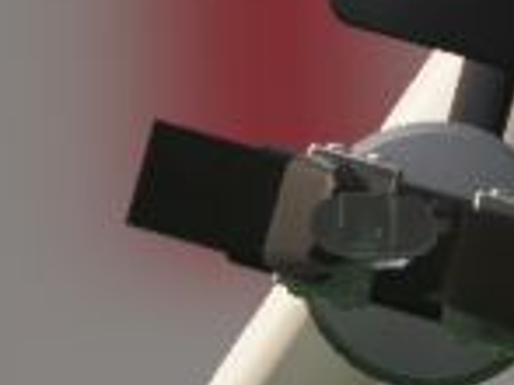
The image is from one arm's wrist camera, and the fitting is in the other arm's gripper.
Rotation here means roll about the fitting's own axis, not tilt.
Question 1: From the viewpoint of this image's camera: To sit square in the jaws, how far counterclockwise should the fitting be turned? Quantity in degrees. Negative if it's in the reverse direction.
-17
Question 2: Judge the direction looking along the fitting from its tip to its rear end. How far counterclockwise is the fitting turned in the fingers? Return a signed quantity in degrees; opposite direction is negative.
+17
